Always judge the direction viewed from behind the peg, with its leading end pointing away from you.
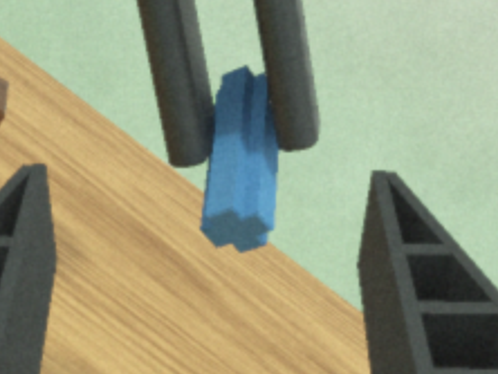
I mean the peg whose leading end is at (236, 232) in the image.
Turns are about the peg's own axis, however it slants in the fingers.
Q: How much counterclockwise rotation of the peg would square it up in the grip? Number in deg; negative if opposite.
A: 19
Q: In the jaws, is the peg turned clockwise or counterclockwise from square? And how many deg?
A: clockwise, 19°
